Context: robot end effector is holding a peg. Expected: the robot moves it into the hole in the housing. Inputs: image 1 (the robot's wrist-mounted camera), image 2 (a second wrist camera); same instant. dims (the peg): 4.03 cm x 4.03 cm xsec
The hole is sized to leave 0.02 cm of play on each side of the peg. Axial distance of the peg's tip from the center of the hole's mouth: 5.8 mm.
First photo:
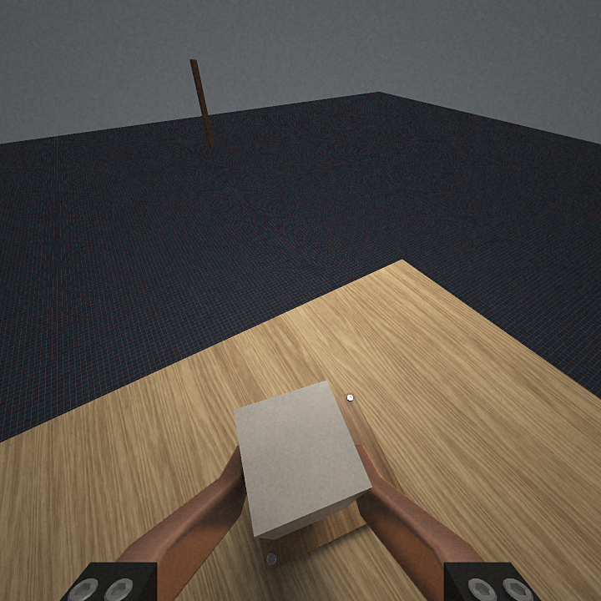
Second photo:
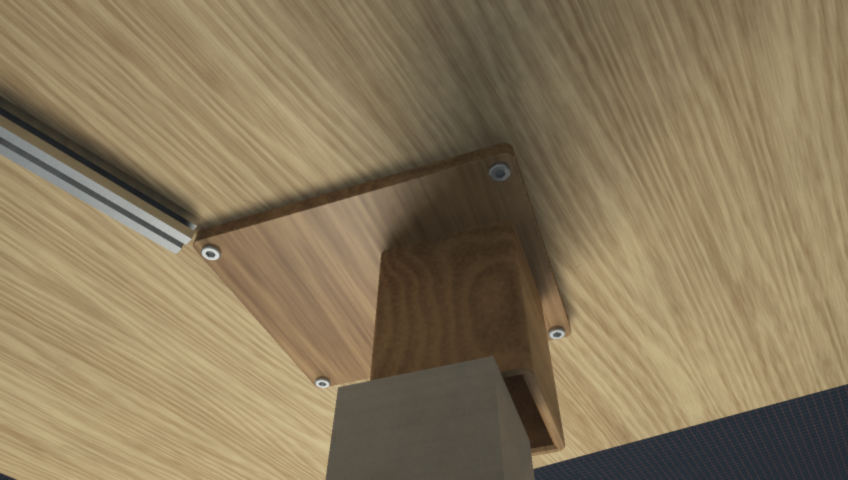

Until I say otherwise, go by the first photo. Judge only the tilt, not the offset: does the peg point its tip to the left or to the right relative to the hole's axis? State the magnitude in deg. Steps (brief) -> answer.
Tip at (298, 483)
50 mm back along its center line: (297, 465)
If it were straight, that would be at (297, 461)
The difference has a component of 0.1 px to the left
At about 2.15 px/mm, that's 0.1 / 2.15 = 0.0 mm
Its rear end leans asin(0.0 / 50) = 0° that way
Answer: 0 deg

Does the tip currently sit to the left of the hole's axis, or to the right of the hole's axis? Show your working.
Tip at (298, 483), hole at (284, 455)
Gap along the axis ≈ 5.8 mm
Pushed straight in, it lands at (298, 485)
Its miss has a component of 15.0 px to the right
Scale that way ≈ 1.57 px/mm
Offset = 15.0 / 1.57 = 9.6 mm
Answer: right

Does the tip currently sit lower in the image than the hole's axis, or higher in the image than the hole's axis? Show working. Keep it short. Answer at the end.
Tip at (298, 483), hole at (284, 455)
Gap along the axis ≈ 5.8 mm
Pushed straight in, it lands at (298, 485)
Its miss has a component of 30.0 px toward the bottom of the picture
Scale that way ≈ 1.81 px/mm
Offset = 30.0 / 1.81 = 16.6 mm
Answer: lower

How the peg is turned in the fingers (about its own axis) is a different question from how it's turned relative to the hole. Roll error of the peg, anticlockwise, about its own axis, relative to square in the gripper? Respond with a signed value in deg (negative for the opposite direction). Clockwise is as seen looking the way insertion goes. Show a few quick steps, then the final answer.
Across its tip, its midline runs from (265, 496) to (329, 470)
Square in the fingers, that would run from (264, 483) to (332, 483)
So it's rolled about 18° anticlockwise
Answer: 18

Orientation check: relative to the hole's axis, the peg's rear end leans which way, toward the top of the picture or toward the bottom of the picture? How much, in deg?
down, 2 deg

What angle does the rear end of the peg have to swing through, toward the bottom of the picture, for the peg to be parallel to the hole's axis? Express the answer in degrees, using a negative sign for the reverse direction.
-2
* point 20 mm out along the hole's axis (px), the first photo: (282, 445)
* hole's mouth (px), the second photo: (471, 427)
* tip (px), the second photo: (438, 415)
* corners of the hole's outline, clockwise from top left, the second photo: (379, 404), (522, 376), (554, 447), (429, 468)
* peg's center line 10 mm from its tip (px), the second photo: (439, 449)
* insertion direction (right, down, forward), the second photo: [0.00, -0.69, 0.72]
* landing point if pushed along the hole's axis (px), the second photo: (438, 396)
